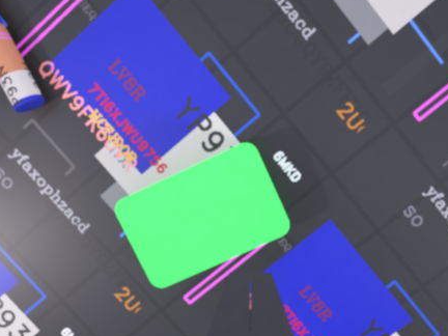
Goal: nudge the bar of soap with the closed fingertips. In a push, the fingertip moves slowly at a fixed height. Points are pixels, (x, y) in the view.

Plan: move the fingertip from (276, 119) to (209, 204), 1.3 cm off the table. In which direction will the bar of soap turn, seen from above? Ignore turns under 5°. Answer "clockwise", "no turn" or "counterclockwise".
no turn
